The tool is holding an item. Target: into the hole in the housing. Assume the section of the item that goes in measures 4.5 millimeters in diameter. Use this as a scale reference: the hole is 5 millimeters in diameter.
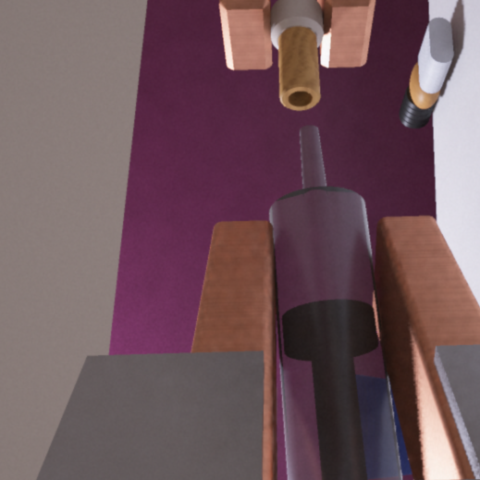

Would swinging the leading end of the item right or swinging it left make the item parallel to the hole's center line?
right
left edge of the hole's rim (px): (287, 99)
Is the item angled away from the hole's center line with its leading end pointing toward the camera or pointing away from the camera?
toward
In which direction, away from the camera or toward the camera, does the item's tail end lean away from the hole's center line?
away
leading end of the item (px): (308, 130)
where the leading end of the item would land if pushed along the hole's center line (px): (307, 95)
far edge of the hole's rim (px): (300, 106)
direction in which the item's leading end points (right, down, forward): [-0.07, -0.91, 0.40]
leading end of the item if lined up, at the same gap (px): (301, 133)
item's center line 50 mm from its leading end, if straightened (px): (322, 386)
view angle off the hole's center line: 51°
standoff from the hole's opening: 8.4 mm
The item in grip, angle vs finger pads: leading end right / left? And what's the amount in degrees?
left, 3°
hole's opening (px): (300, 99)
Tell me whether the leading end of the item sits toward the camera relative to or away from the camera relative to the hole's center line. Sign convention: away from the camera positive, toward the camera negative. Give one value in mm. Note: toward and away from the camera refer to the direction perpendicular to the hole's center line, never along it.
-0.9
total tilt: 3°
